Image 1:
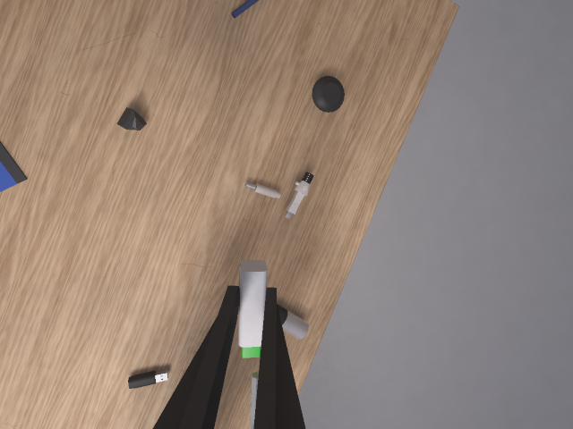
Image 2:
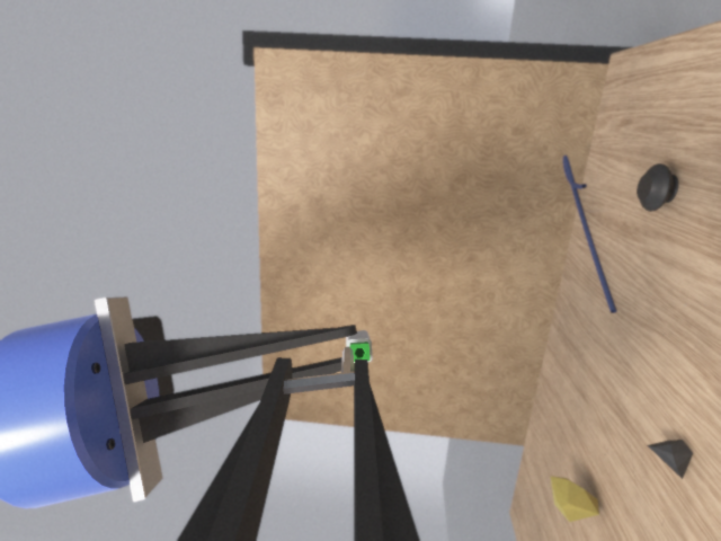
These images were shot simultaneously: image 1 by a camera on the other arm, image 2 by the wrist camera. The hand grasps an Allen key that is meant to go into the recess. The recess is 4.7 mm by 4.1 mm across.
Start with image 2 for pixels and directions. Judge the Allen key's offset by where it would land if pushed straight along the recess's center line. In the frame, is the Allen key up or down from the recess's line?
It's up from the line in the frame.
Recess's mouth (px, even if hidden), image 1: (250, 351)
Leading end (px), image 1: (256, 374)
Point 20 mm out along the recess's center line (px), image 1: (249, 389)
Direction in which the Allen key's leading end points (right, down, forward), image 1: [0.05, -0.96, -0.26]
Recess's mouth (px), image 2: (359, 353)
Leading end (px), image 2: (347, 351)
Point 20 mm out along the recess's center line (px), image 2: (361, 361)
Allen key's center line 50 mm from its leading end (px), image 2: (347, 376)
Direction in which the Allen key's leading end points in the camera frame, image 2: [-0.03, 0.03, 1.00]
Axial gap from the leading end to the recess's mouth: 8.1 mm
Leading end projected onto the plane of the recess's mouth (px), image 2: (347, 348)
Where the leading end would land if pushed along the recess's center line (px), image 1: (256, 358)
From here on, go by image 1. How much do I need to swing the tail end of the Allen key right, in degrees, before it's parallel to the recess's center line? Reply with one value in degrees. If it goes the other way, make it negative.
0
